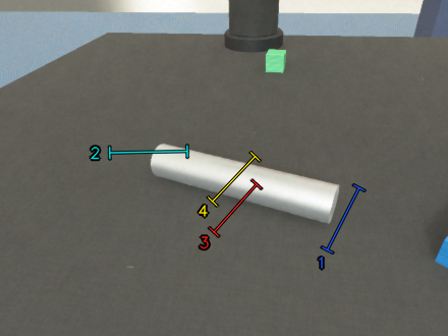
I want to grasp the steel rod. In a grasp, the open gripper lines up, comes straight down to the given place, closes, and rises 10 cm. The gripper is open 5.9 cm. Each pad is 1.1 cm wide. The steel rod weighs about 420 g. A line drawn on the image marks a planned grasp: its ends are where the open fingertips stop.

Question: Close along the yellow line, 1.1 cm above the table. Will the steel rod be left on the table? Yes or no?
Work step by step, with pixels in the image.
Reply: Open fingertips: (212, 201) and (255, 156)
Way in: clear.
The fingers overlap it by 1.3 cm from their tips.
Width at the pads: 2.3 cm
Once gripped, the pads press on it head-on.
Weight: about 420 g
Center of mass: (238, 180), 0.5 cm horizontally from the middle of where it's gripped
The pads can hold that.
Answer: No
